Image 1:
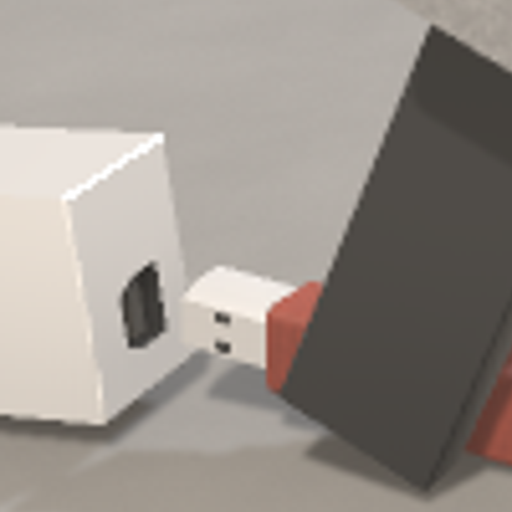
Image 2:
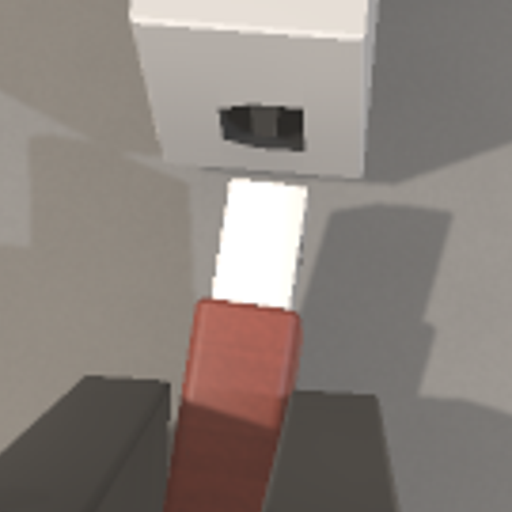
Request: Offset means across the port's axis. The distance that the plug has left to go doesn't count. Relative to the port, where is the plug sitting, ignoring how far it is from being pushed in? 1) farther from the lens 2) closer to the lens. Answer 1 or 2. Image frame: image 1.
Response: 1
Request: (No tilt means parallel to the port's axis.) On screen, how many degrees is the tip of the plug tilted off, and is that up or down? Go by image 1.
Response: 10°, up
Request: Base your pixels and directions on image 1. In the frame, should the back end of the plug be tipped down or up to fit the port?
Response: up
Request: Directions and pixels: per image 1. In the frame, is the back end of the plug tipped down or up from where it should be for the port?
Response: down
